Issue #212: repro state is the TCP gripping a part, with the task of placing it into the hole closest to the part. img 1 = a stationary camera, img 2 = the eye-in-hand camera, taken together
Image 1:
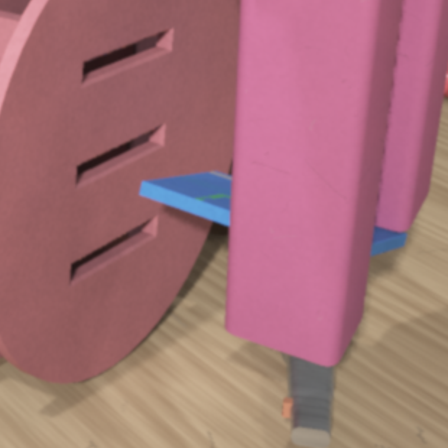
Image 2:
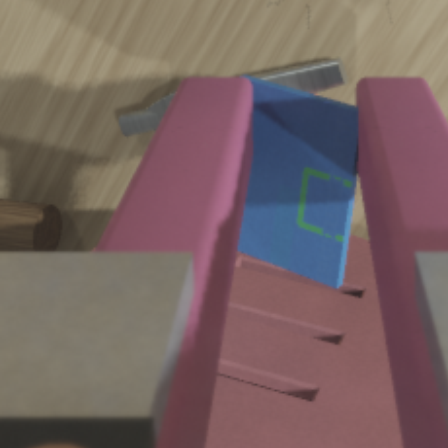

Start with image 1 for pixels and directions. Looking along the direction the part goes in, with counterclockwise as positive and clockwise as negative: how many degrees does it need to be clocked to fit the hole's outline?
12.5°
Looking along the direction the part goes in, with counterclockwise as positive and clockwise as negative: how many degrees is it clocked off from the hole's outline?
-12.5°
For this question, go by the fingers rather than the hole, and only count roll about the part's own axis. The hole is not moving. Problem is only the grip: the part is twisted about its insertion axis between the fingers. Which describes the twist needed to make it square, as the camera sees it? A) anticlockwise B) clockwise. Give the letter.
A
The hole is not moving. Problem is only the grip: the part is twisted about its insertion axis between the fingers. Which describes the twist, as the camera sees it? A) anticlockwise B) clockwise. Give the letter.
B
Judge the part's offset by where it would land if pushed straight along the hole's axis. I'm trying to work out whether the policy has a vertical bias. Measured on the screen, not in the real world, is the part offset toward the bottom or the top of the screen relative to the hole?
Bottom
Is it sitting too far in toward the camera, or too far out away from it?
Too far out away from it
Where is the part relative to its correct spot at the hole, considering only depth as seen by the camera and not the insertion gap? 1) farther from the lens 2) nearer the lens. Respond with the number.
1
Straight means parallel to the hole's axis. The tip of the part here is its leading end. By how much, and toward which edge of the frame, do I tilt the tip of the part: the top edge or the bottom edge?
2.5° toward the bottom edge
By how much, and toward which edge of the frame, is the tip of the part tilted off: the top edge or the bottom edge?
2.5° toward the top edge
